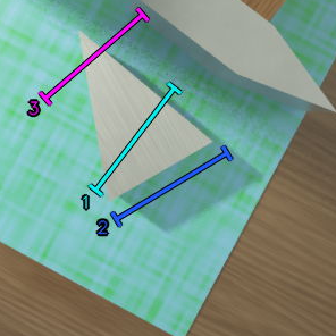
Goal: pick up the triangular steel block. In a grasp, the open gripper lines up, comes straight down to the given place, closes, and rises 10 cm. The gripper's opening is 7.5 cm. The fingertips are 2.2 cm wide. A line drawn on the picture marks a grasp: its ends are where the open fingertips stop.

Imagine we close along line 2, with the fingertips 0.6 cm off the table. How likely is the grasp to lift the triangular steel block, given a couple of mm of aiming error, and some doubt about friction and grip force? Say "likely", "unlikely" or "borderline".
unlikely
